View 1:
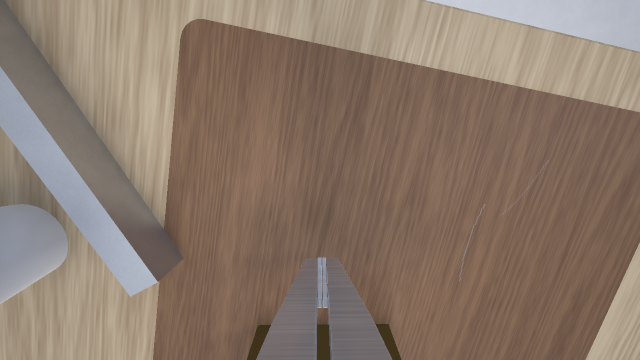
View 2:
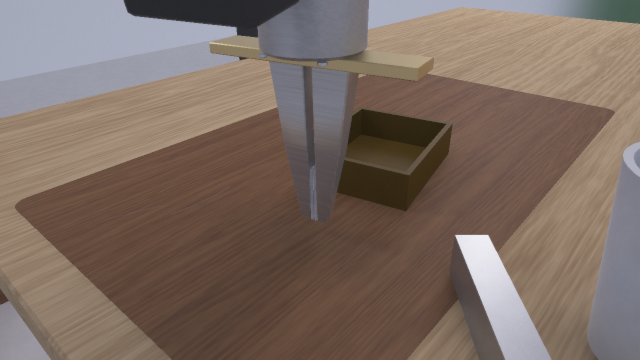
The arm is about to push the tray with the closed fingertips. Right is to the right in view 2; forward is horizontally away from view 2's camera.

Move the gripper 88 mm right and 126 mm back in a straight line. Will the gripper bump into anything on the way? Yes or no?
Yes
